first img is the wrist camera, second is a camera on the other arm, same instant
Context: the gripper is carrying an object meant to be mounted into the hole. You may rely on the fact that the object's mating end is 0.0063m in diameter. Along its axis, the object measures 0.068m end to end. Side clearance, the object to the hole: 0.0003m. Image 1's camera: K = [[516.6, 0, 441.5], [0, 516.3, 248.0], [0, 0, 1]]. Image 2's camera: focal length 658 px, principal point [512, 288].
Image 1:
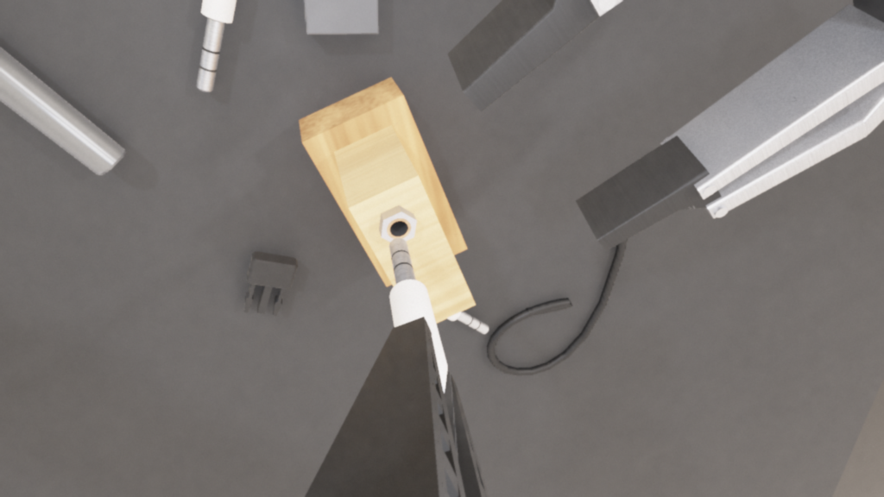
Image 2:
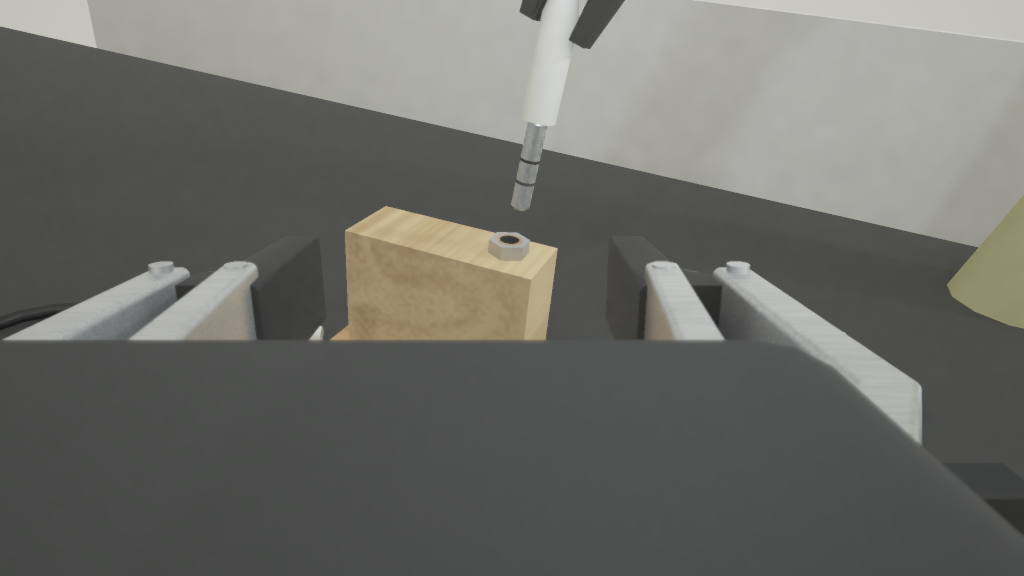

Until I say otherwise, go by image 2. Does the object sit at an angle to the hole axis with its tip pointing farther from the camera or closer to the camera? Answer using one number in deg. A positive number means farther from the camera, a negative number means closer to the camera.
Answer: -1.9
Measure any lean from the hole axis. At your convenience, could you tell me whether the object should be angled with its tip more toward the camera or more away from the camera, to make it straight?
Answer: Away
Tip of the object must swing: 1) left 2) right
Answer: 2
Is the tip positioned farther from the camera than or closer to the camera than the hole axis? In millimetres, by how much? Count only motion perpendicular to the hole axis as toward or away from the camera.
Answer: 1.5 mm farther
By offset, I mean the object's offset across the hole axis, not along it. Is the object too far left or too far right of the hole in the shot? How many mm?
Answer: Right, 2.4 mm
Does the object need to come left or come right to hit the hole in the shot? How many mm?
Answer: Left, 2.4 mm
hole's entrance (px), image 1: [399, 228]
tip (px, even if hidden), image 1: [397, 244]
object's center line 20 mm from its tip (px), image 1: [404, 276]
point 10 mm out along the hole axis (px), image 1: [404, 243]
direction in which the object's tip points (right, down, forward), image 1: [-0.18, -0.51, 0.84]
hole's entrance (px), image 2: [509, 239]
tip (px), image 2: [519, 208]
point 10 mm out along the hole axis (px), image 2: [512, 212]
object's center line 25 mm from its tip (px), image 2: [535, 135]
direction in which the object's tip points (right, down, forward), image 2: [-0.19, 0.87, 0.45]
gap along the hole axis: 11.2 mm
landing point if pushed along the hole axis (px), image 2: [516, 238]
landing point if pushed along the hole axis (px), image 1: [391, 227]
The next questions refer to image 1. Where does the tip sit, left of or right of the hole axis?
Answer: left
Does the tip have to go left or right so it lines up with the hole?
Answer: right
